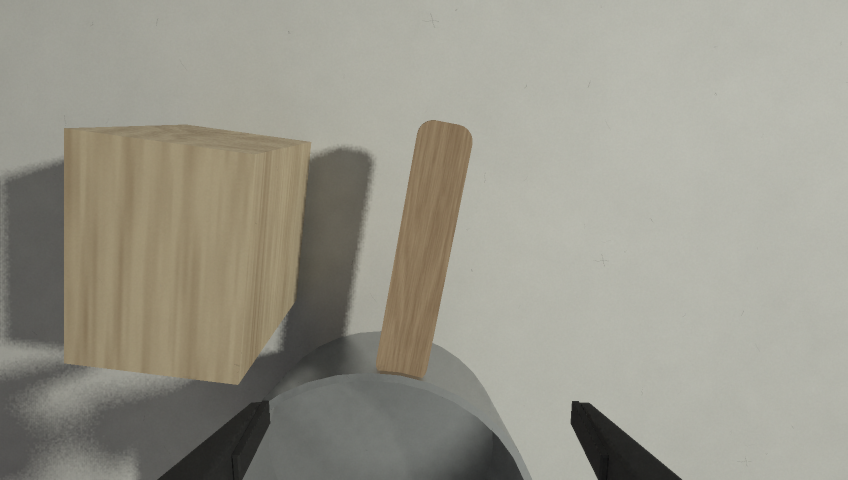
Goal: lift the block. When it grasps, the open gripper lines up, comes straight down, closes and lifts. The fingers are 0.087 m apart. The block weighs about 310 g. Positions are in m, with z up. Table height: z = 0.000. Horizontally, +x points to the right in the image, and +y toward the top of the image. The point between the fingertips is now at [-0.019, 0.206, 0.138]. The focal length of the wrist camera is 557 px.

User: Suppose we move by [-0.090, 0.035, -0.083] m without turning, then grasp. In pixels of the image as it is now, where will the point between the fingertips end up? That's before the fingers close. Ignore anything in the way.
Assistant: [207, 234]

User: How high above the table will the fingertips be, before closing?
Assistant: 0.056 m

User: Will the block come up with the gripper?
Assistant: Yes.
